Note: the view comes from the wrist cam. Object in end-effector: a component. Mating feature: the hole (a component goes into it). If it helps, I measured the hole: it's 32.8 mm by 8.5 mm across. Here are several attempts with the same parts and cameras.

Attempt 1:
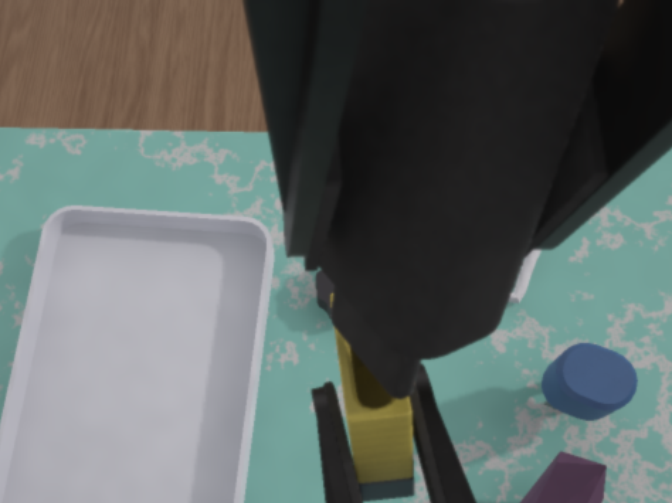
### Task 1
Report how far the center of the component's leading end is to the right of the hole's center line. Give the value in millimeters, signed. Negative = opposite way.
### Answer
0
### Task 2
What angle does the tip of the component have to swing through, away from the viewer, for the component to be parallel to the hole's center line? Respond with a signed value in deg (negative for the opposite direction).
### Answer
3
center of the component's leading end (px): (369, 354)
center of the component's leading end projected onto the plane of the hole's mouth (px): (370, 361)
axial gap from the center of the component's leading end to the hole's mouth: 3 mm

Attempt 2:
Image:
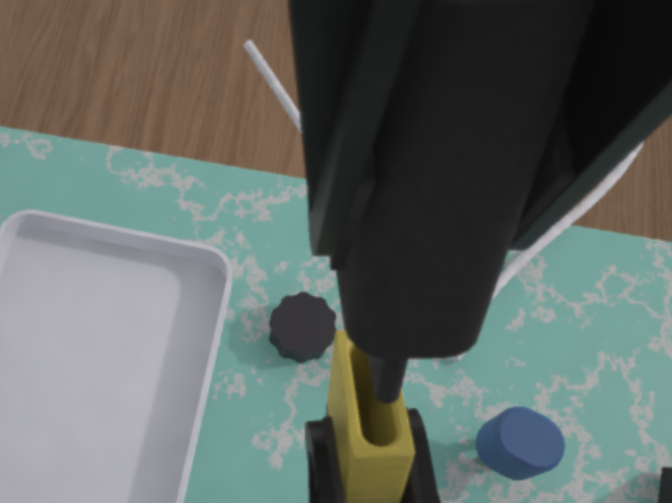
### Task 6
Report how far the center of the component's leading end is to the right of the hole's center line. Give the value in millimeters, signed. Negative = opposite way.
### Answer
0
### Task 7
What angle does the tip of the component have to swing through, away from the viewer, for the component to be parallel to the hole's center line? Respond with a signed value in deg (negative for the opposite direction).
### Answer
0
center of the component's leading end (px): (378, 354)
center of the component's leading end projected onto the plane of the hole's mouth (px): (372, 388)
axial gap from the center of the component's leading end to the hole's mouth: 13 mm

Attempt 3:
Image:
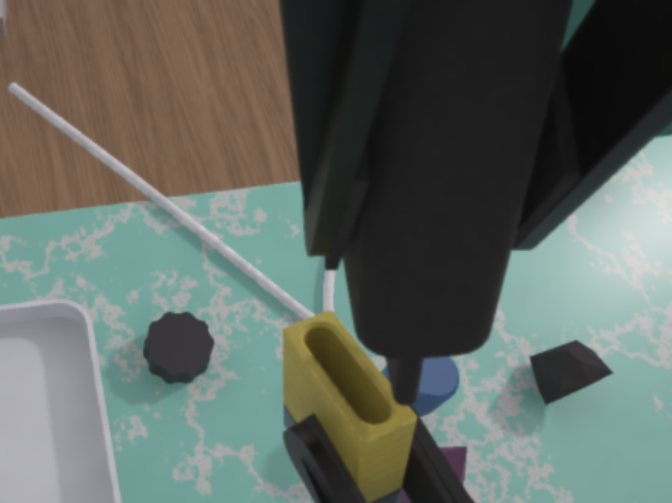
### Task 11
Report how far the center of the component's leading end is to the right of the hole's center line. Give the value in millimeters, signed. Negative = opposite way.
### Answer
11
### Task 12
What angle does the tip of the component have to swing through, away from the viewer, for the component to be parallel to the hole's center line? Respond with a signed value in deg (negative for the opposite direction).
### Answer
0
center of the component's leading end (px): (396, 356)
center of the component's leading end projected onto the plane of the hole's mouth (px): (393, 371)
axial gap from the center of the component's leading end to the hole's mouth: 6 mm

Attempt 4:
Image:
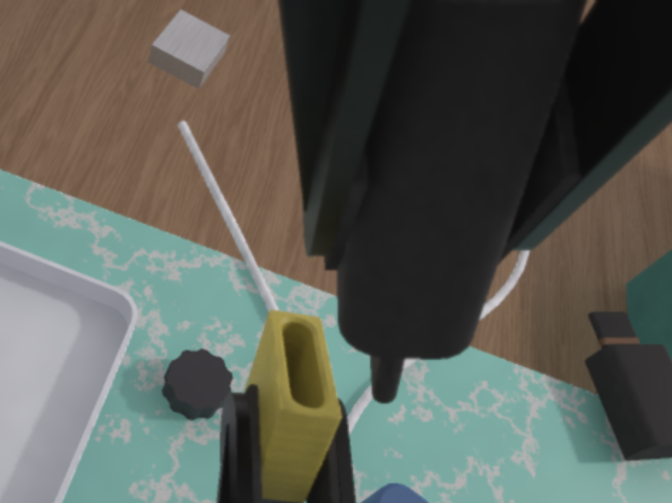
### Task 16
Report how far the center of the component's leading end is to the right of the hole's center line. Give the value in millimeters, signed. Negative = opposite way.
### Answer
17
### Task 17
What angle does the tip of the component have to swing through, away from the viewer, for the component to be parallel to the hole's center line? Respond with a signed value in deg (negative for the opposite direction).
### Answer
-15
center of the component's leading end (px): (380, 354)
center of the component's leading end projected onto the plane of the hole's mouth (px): (365, 389)
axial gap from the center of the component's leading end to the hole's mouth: 11 mm

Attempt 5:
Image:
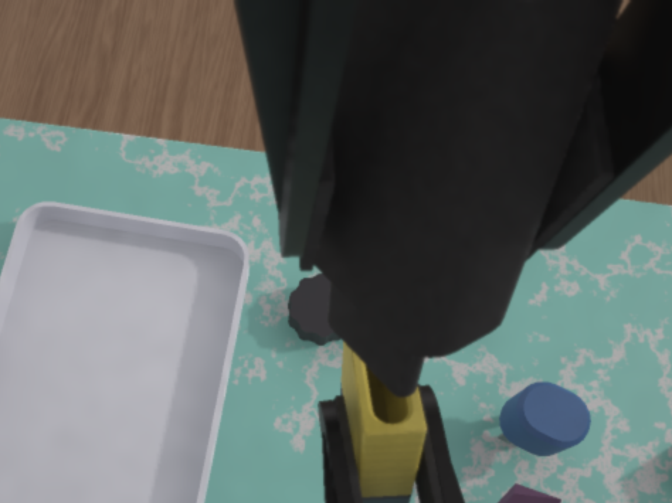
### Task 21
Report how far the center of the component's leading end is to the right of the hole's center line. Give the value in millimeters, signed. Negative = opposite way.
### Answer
-4
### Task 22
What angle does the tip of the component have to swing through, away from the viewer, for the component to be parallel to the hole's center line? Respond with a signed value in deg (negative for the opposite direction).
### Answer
2
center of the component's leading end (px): (369, 354)
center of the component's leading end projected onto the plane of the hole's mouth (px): (366, 378)
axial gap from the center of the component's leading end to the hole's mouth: 9 mm

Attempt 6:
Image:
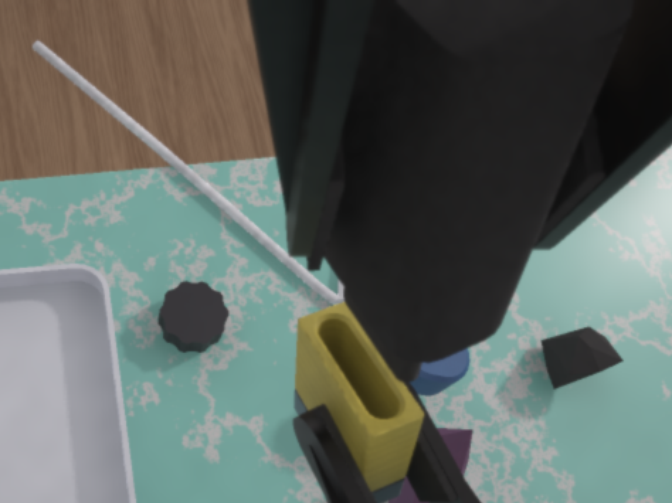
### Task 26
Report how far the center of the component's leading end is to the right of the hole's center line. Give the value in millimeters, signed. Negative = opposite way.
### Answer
4
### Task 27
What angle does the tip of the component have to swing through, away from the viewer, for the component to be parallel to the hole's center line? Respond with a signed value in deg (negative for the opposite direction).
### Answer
-5
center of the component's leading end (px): (379, 335)
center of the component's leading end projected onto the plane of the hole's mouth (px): (375, 356)
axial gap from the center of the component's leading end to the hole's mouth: 9 mm

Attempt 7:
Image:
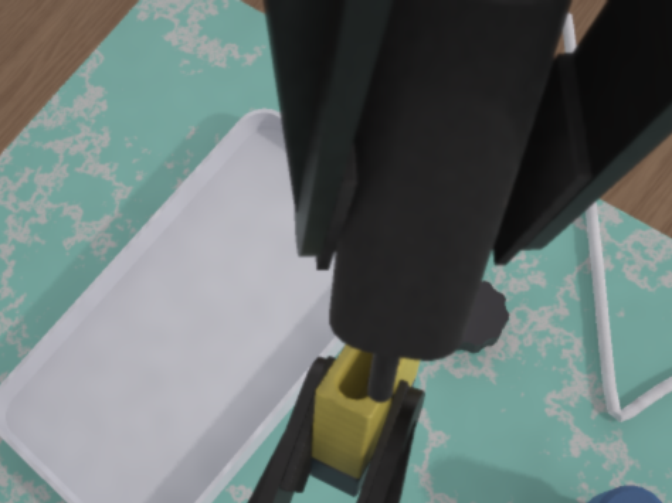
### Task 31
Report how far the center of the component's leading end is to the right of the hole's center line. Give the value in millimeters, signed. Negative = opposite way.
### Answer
2
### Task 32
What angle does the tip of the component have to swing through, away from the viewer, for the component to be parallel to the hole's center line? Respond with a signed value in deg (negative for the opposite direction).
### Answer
3
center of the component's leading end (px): (385, 354)
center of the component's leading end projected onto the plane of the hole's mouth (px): (381, 371)
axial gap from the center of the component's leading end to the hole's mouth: 7 mm

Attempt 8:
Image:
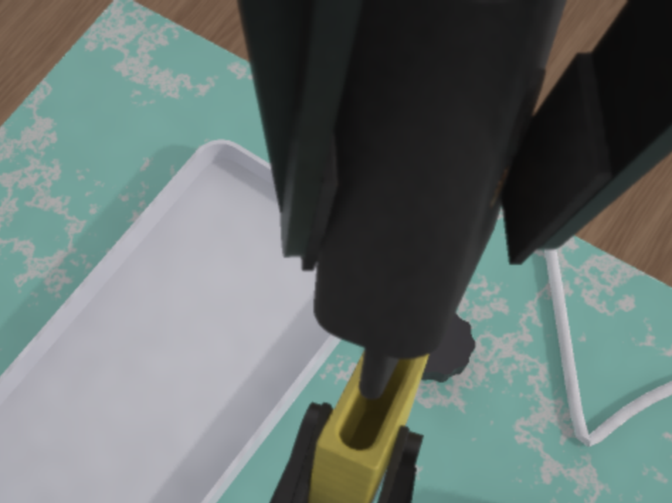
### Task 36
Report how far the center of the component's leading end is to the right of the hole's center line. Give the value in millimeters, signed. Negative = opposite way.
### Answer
1
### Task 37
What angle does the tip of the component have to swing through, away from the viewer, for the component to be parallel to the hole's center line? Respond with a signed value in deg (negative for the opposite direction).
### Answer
1
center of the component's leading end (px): (389, 354)
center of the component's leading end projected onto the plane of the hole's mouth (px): (384, 371)
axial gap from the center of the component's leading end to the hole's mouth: 7 mm
